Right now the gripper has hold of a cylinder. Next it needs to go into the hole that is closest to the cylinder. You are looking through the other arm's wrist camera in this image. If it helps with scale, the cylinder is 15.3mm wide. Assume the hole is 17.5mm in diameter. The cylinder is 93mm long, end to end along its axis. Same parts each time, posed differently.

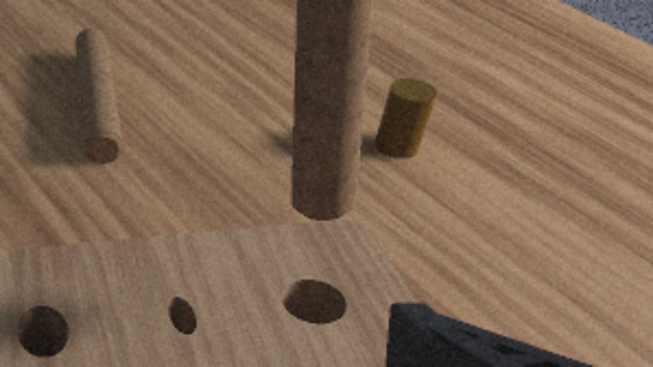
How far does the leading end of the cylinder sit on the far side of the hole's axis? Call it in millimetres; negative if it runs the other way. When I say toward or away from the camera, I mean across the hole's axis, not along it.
0.5

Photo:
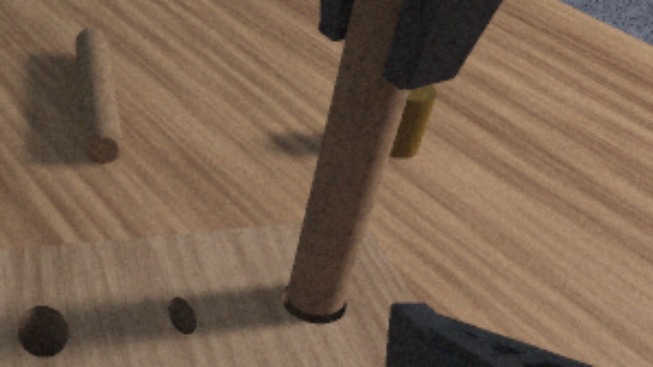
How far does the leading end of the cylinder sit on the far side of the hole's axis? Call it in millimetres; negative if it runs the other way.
0.0

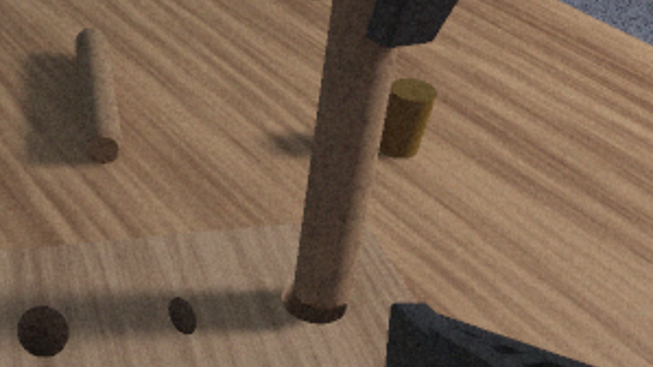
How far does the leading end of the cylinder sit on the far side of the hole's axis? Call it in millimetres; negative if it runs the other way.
-1.7
